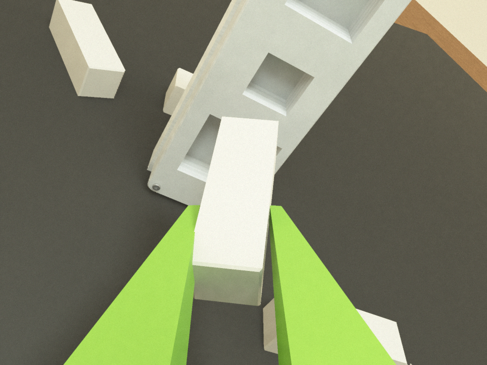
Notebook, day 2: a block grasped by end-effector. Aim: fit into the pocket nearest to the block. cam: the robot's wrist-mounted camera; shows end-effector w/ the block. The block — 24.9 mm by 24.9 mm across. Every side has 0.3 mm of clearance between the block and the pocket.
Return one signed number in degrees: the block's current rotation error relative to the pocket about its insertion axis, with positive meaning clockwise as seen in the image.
-28
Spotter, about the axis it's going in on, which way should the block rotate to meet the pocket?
Clockwise
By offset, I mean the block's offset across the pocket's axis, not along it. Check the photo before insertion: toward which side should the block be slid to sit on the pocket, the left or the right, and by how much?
The right, 12.1 mm
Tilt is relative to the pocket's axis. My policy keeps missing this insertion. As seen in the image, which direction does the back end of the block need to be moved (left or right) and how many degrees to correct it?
Right, 4 degrees
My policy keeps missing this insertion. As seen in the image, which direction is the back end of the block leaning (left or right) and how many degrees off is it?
Left, 4 degrees
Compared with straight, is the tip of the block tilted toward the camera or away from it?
The tip is tilted 6° toward the camera.
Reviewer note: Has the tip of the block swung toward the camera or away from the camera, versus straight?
The tip has swung 6° toward the camera.
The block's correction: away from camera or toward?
Toward the camera.
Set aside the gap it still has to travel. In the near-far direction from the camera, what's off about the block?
It's too far from the camera.
